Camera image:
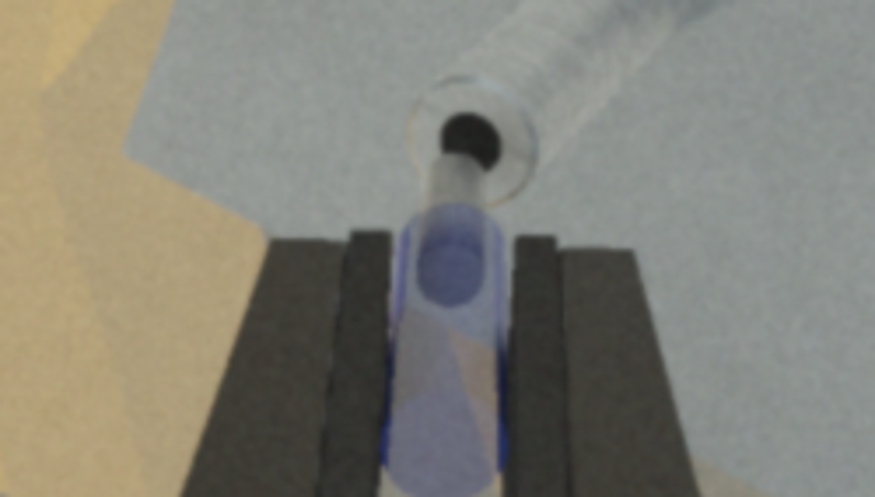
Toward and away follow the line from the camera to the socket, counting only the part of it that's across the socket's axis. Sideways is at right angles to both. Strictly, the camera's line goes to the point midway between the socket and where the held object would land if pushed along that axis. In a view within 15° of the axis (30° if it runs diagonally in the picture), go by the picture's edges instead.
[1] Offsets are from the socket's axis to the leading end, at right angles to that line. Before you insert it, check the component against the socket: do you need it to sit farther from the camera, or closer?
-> Closer

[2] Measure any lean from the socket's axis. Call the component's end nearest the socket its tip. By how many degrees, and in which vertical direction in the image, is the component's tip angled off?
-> 16° up

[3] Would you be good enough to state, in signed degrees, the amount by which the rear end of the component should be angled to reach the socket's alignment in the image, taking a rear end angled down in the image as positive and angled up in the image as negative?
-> -16°

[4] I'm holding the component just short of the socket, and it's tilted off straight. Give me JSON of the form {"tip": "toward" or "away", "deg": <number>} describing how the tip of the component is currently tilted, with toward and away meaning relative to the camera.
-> {"tip": "away", "deg": 13}

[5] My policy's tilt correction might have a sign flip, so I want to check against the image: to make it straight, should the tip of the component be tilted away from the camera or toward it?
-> The tip should be tilted toward the camera.

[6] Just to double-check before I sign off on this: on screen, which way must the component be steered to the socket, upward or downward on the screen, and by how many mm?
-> Upward, 0.9 mm

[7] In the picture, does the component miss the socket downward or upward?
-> It misses downward in the picture.
